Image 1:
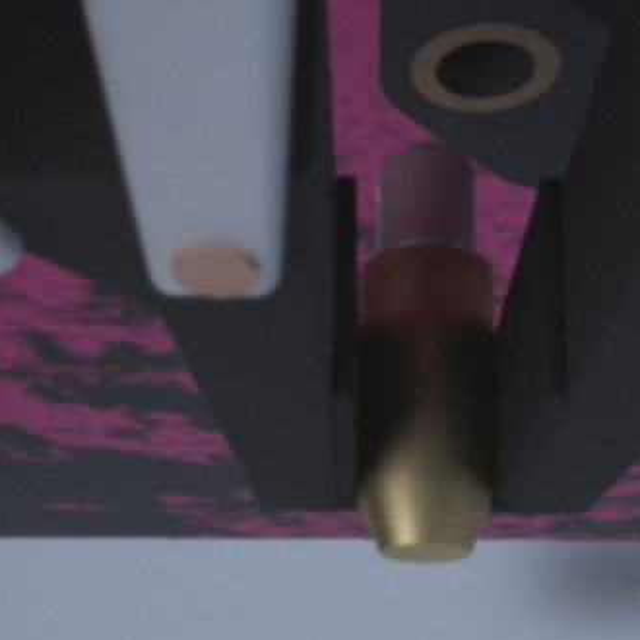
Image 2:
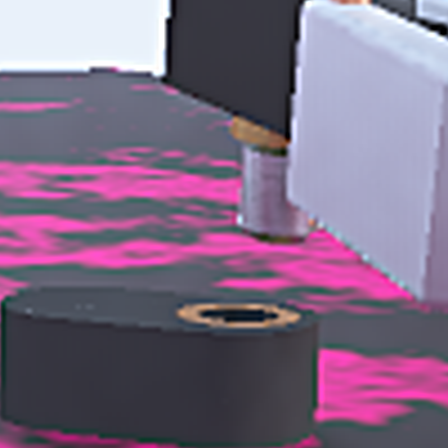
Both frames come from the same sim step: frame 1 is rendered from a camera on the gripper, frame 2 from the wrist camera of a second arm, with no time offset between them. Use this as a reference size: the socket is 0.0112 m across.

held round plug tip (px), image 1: [426, 163]
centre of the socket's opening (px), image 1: [485, 70]
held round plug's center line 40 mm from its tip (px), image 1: [425, 506]
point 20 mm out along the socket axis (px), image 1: [483, 243]
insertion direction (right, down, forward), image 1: [0.02, -1.00, 0.08]
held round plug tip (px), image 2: [276, 237]
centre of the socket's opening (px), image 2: [238, 315]
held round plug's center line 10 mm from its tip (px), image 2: [282, 166]
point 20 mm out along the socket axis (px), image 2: [243, 169]
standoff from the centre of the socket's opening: 10 mm
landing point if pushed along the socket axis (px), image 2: [273, 310]
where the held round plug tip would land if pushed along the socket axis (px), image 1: [427, 76]

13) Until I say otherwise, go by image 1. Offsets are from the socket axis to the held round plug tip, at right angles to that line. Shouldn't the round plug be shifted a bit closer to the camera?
Yes

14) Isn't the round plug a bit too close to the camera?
No

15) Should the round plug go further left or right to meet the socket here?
right

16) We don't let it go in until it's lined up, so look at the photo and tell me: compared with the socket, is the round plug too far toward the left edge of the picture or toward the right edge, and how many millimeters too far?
Toward the left edge, 6 mm

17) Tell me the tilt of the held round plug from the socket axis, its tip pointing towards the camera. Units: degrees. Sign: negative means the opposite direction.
-6

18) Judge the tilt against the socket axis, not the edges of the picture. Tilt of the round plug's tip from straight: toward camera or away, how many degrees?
Away, 6°

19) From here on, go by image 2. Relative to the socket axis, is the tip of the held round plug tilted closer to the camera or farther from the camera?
farther

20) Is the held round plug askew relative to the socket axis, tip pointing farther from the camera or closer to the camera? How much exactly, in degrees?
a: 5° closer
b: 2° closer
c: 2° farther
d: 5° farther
d

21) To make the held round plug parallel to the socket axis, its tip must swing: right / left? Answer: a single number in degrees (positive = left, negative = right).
-3

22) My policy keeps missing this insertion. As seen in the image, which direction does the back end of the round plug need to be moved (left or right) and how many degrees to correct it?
Left, 3 degrees
